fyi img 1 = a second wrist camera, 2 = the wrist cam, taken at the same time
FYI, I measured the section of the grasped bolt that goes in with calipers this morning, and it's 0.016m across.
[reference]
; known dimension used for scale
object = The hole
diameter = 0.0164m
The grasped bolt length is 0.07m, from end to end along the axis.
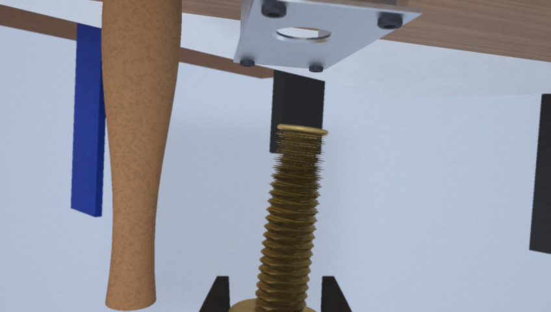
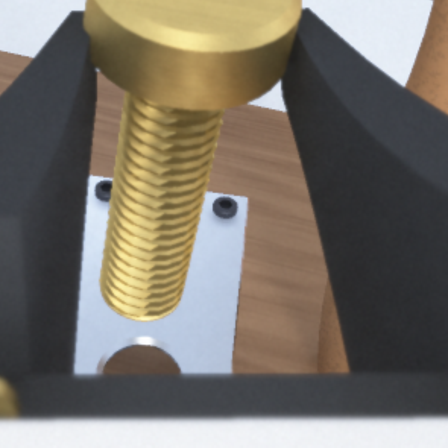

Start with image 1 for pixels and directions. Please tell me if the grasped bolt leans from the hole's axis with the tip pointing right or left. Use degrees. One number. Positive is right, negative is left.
4.1

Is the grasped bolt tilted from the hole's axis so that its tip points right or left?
Right

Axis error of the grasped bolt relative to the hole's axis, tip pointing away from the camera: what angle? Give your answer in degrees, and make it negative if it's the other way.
0.9

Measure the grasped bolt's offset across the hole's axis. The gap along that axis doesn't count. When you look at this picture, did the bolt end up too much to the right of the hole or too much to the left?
right

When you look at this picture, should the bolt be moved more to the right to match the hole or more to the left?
left
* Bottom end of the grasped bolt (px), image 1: x=303, y=127
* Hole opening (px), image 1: x=303, y=35
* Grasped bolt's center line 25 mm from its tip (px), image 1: x=292, y=210
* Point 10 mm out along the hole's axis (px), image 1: x=301, y=70
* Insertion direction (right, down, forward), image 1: [0.06, -1.00, -0.04]
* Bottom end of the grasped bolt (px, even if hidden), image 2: x=140, y=288
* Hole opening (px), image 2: x=142, y=375
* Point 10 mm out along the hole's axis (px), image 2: x=144, y=345
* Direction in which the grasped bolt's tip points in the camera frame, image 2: [-0.11, 0.76, 0.64]
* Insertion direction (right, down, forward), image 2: [-0.03, 0.77, 0.63]
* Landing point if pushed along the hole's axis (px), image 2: x=135, y=374
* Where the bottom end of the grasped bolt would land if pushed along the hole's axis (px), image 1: x=308, y=36
